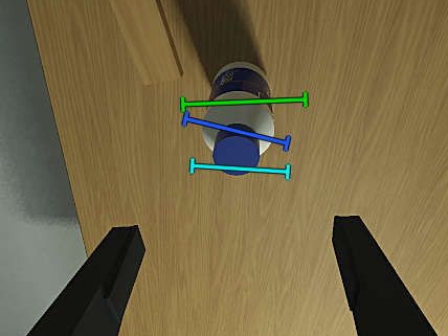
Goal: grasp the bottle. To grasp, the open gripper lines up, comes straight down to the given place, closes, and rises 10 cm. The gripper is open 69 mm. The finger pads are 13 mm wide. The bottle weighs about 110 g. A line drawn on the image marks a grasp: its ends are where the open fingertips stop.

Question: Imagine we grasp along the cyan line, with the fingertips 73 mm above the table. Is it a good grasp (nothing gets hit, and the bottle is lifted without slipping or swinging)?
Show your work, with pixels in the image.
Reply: Open fingertips: (192, 165) and (287, 171)
Way in: clear.
Between the pads: nothing. They close 1 mm to the side of it.
Answer: No
